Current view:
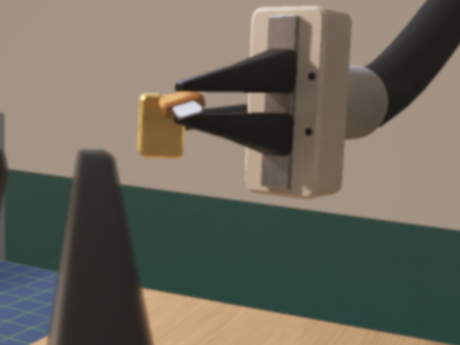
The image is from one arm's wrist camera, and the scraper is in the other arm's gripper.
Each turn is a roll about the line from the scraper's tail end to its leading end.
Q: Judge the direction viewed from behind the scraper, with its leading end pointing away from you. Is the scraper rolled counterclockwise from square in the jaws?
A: no
